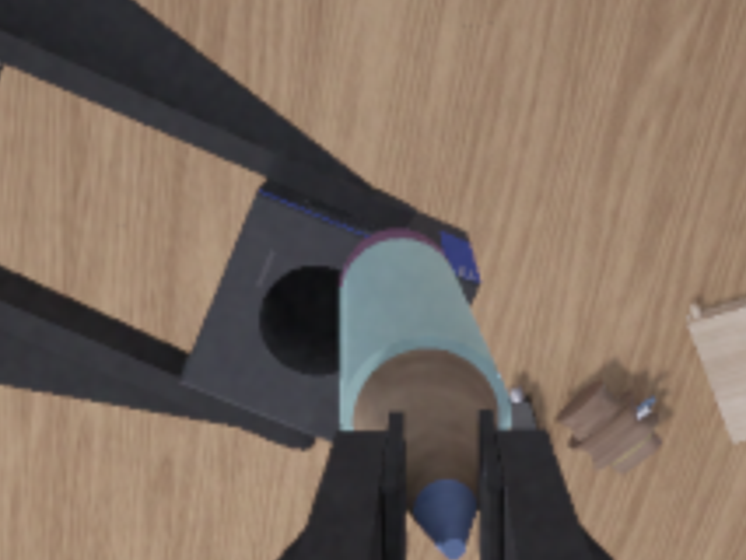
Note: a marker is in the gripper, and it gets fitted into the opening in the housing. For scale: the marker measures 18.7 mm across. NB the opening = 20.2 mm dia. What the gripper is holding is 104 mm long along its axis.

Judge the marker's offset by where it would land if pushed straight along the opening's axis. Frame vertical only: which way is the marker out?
Toward the top
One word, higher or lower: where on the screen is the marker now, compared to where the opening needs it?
higher
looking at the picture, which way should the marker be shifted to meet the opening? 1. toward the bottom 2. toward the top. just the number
1
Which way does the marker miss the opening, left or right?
right
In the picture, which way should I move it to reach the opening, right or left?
left
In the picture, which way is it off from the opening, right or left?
right
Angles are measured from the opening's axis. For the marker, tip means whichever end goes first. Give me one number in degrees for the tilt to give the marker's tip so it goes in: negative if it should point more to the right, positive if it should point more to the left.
-3°
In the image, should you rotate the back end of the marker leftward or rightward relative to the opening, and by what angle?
Leftward, 3°
